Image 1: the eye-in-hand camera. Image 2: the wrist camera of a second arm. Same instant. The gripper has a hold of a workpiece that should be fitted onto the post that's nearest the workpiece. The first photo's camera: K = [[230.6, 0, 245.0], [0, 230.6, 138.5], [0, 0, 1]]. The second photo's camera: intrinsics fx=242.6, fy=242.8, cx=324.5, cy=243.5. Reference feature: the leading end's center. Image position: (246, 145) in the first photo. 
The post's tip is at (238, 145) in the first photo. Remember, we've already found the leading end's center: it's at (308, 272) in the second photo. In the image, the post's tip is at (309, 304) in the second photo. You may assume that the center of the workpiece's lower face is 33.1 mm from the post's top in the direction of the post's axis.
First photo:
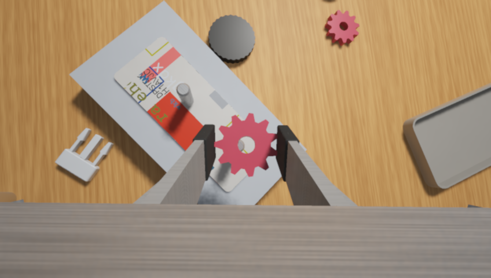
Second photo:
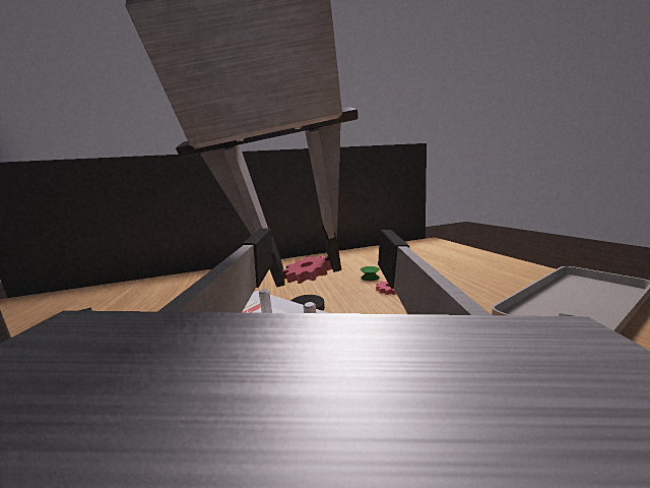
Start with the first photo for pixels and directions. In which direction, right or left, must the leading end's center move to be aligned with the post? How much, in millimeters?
left, 3 mm

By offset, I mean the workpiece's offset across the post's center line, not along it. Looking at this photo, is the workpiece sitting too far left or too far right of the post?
It's sitting too far right.

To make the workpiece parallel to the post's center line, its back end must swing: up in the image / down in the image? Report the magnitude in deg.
up, 1 deg

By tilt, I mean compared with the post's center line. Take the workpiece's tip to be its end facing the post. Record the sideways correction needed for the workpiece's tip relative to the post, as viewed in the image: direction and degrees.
Left, 8°

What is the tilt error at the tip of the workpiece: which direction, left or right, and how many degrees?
Right, 8°

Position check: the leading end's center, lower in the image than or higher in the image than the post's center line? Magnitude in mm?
lower, 1 mm
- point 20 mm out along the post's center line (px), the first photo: (240, 144)
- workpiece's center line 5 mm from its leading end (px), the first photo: (246, 144)
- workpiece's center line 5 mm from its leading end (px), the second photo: (307, 267)
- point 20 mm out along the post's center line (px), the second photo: (307, 285)
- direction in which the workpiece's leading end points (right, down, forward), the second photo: [0.22, 0.94, 0.25]
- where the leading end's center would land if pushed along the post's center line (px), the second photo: (311, 304)
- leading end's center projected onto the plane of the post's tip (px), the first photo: (241, 147)
